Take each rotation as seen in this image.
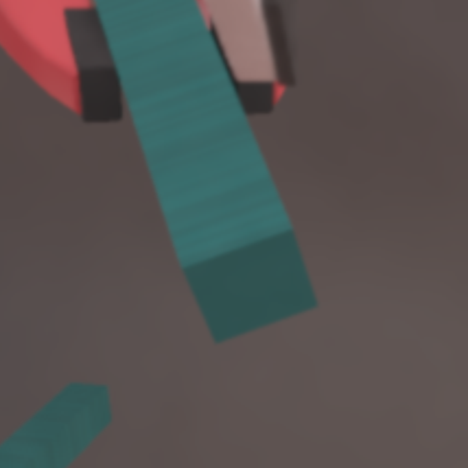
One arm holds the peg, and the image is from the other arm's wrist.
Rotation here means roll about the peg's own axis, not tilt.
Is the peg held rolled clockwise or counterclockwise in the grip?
counterclockwise
